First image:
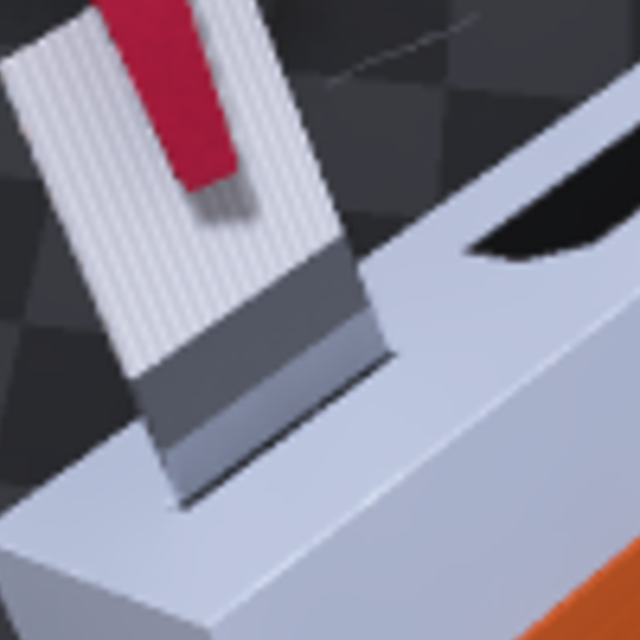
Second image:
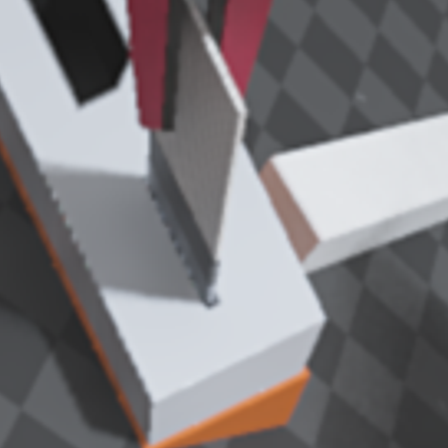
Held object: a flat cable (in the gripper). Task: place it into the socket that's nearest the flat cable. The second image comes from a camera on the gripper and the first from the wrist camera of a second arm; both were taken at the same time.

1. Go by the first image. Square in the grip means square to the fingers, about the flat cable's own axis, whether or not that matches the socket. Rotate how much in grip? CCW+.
-27°
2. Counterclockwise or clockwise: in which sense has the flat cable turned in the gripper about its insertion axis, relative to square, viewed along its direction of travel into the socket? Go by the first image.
Counterclockwise
